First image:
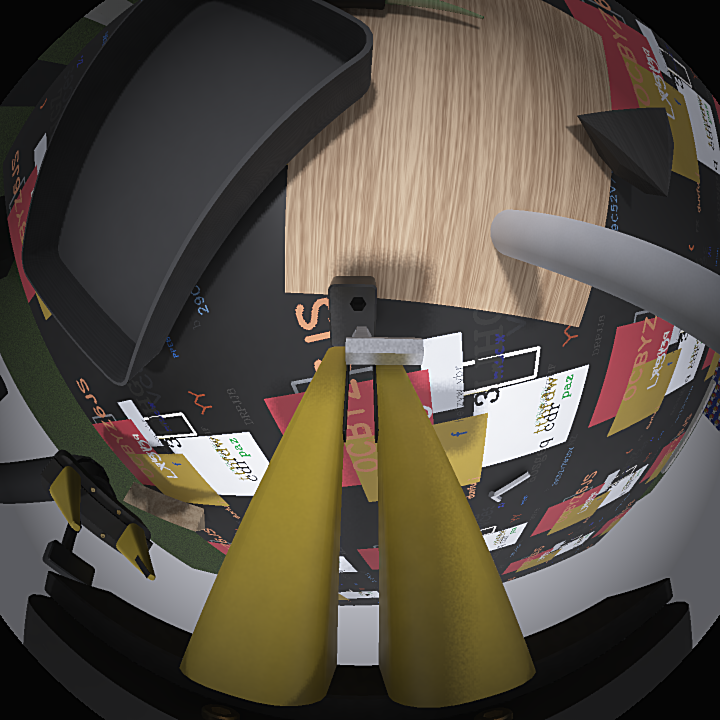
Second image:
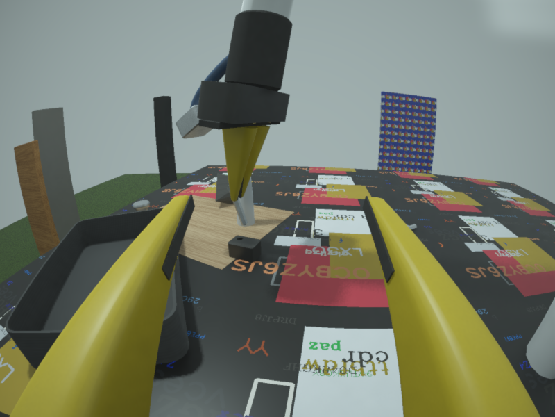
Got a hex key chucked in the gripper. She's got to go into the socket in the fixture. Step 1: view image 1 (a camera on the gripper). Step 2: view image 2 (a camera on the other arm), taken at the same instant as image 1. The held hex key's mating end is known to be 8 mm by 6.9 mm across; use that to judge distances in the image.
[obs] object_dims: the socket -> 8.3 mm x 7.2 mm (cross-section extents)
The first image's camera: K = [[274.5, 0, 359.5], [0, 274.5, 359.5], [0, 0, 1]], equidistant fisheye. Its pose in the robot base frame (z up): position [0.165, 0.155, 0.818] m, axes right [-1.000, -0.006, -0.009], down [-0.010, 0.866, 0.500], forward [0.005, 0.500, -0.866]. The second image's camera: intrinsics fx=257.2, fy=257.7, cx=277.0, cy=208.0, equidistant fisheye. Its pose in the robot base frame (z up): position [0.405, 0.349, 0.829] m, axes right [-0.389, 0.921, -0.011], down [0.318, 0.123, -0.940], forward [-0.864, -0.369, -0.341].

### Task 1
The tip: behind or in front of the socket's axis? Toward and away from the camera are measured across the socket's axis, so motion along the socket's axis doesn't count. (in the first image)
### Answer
Behind
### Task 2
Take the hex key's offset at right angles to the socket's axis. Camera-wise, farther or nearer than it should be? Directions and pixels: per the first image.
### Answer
Farther
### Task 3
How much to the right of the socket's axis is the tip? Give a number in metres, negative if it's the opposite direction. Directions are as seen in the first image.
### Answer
0.0021
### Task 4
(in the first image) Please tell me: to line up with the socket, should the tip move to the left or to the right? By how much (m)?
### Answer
Left, 0.0021 m
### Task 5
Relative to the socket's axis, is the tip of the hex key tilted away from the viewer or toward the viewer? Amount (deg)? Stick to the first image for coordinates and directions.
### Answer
Away, 19.4 degrees
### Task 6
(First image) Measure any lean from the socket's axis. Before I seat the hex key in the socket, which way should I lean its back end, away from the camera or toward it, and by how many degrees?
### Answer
Away from the camera, by 19.4 degrees.
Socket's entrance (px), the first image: (358, 303)
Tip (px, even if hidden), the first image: (361, 334)
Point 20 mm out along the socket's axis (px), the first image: (357, 318)
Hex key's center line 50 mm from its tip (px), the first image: (361, 352)
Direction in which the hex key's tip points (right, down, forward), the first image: [0.01, -0.18, 0.98]
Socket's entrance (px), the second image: (239, 238)
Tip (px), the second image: (245, 224)
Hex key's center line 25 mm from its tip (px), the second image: (237, 204)
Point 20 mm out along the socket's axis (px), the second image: (238, 223)
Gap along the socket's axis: 0.0194 m
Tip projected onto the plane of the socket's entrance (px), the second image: (246, 239)
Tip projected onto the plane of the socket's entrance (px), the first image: (361, 318)
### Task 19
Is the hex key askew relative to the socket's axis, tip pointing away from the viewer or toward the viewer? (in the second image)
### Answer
Toward
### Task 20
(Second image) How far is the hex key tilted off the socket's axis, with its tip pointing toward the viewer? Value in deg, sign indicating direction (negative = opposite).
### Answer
10.3
